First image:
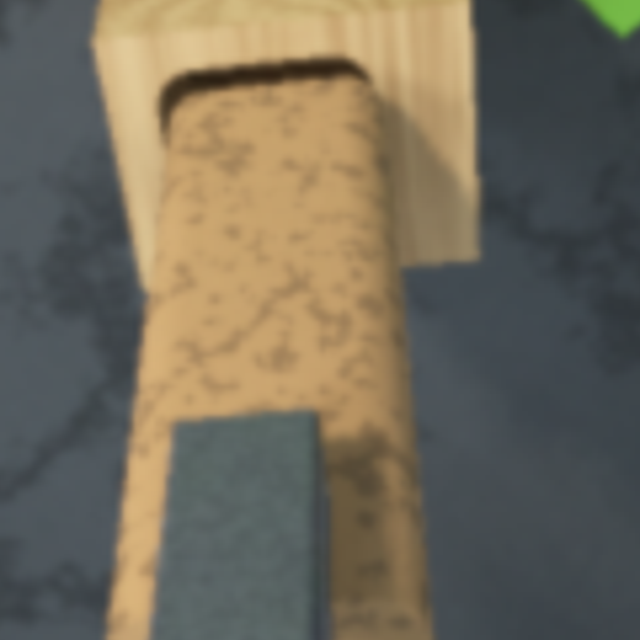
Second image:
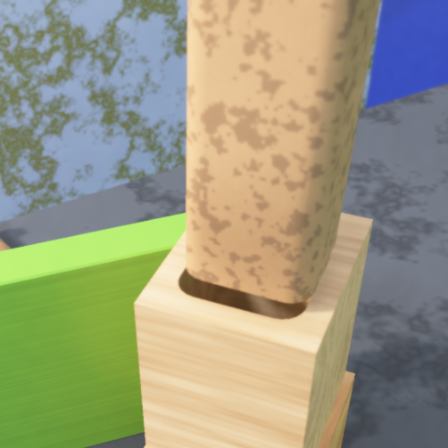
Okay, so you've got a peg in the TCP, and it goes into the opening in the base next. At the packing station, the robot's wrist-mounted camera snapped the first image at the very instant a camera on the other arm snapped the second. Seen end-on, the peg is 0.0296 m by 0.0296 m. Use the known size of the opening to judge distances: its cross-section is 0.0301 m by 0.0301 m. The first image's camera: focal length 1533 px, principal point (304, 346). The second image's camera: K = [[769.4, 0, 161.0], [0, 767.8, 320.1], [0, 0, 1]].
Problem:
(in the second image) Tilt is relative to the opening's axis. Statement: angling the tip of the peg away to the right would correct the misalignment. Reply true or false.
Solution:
true

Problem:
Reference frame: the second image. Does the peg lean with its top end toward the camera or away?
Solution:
toward

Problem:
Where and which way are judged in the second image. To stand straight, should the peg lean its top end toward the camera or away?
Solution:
away

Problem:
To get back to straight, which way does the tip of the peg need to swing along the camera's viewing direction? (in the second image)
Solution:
Toward the camera

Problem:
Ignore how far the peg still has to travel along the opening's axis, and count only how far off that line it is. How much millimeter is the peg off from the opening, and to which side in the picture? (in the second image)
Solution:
1 mm to the right

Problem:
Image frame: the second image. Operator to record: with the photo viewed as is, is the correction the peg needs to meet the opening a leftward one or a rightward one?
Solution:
Leftward

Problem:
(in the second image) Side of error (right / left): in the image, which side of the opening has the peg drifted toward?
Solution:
Right

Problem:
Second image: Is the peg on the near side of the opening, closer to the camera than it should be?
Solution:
No
